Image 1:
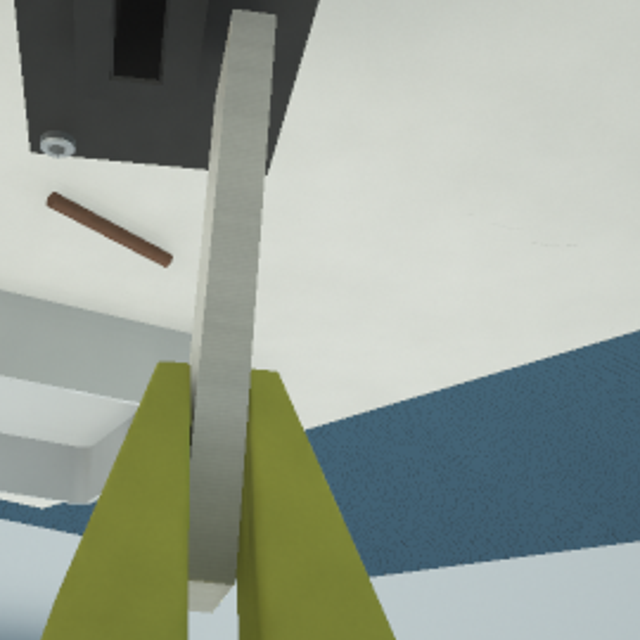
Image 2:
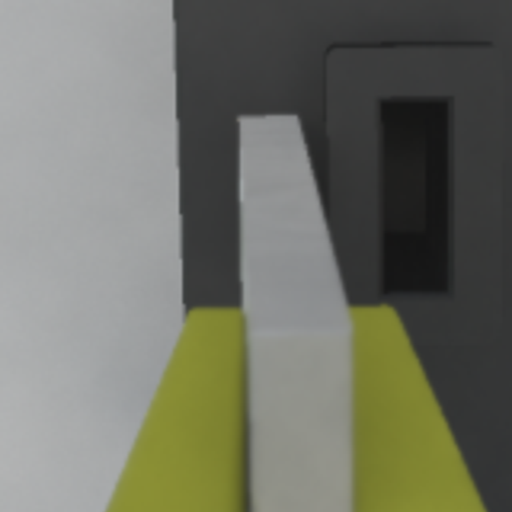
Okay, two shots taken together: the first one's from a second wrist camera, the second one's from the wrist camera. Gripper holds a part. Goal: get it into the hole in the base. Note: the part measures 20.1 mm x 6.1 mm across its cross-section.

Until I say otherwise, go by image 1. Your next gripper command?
Shift the part 16 mm left. Then push it straight in.
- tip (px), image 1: (244, 58)
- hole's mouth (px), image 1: (138, 35)
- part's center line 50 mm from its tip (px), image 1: (216, 371)
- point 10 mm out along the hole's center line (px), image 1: (133, 91)
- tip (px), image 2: (269, 208)
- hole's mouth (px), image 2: (415, 199)
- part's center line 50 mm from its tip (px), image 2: (286, 349)
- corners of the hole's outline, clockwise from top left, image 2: (381, 102), (448, 101), (448, 293), (383, 294)
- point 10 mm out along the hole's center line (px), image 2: (423, 218)
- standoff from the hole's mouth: 2 mm
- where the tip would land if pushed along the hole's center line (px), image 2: (269, 204)
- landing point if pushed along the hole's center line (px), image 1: (244, 45)
